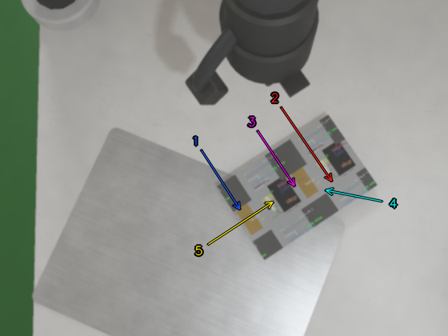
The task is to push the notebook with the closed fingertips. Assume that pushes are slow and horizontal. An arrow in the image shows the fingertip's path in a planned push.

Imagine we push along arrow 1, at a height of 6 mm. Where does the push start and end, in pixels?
From (201, 150) to (239, 209)

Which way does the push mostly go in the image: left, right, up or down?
down

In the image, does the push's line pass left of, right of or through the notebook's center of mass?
Left of it

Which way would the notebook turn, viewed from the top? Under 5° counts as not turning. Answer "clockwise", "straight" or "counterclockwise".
counterclockwise
